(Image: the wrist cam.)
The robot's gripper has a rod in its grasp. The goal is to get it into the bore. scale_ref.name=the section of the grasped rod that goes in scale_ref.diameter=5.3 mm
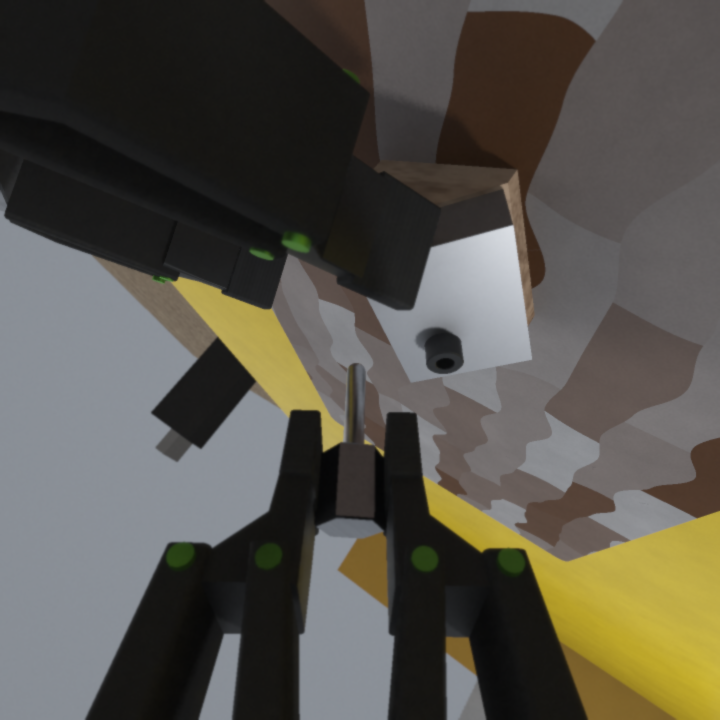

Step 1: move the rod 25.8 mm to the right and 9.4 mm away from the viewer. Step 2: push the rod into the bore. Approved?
Yes. It's already straight, so go ahead.
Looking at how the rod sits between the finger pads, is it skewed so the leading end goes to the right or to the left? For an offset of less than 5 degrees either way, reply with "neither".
neither
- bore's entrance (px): [445, 364]
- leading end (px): [356, 364]
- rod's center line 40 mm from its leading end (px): [351, 503]
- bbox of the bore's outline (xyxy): [435, 358, 454, 369]
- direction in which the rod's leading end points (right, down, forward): [0.01, -0.80, 0.60]
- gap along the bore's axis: 6.0 mm
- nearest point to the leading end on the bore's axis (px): [446, 380]
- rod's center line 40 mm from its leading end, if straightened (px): [351, 503]
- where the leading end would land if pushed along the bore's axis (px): [357, 348]
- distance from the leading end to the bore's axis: 27.4 mm
